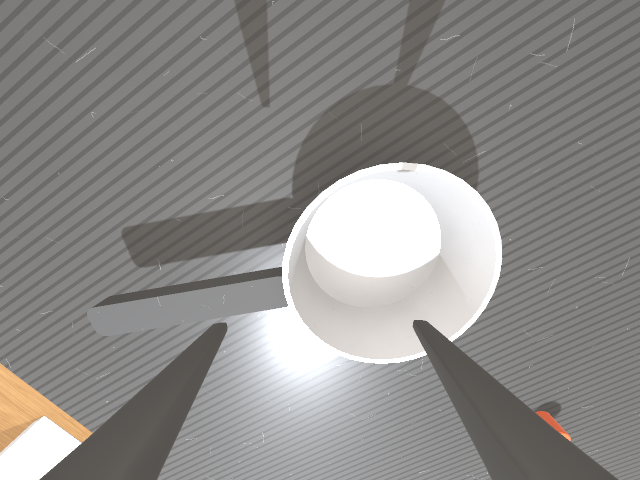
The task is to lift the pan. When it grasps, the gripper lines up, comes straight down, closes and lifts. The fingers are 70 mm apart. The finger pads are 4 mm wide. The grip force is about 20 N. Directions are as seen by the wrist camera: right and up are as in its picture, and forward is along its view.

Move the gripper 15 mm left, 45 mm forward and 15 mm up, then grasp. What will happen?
The fingers miss it, and close on air.
